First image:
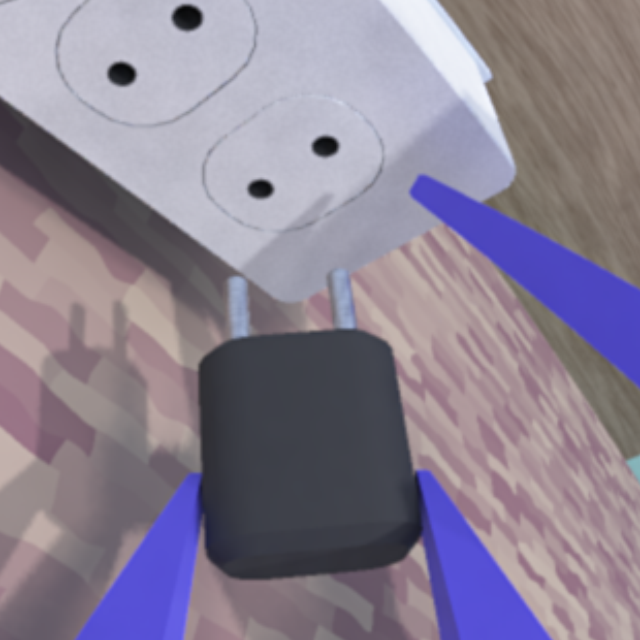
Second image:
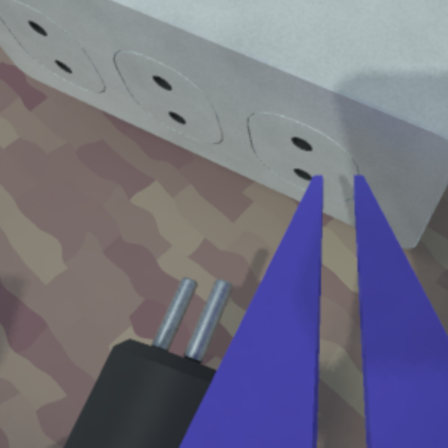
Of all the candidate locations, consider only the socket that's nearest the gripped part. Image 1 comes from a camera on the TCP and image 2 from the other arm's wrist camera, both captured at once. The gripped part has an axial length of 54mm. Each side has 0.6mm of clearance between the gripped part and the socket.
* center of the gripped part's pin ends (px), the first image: [286, 277]
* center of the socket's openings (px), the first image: [292, 168]
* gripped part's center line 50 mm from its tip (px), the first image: [314, 541]
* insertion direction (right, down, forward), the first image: [-0.04, -0.81, 0.58]
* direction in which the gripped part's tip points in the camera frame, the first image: [-0.10, -0.87, 0.48]
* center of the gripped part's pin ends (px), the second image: [207, 280]
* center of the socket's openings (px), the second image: [302, 160]
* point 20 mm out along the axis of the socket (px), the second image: [267, 223]
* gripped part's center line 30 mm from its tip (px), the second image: [146, 419]
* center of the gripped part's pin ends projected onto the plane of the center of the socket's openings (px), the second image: [284, 149]
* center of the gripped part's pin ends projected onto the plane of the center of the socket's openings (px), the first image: [283, 149]

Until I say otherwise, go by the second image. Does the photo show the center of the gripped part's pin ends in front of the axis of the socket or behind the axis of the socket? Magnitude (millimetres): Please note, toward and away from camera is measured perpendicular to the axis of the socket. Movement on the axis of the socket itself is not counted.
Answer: in front, 0.5 mm

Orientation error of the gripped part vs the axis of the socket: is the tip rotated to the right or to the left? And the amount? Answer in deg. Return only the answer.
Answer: left, 7°

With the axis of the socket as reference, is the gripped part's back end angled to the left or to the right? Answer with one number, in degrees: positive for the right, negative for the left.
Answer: 7

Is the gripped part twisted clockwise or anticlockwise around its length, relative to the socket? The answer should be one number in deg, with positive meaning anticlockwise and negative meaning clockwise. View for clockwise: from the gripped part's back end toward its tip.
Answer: -39

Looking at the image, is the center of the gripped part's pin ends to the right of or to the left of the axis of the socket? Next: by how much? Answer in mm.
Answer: left, 5.9 mm

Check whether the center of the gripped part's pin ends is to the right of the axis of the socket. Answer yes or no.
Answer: no

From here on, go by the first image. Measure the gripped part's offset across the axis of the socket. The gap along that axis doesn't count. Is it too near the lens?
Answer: Yes

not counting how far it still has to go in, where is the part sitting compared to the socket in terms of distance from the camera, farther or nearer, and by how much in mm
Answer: nearer, 5.6 mm

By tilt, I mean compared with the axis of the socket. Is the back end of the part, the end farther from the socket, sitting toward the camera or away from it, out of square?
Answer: Away from it

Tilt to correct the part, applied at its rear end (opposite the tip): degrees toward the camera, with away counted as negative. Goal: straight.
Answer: 7°
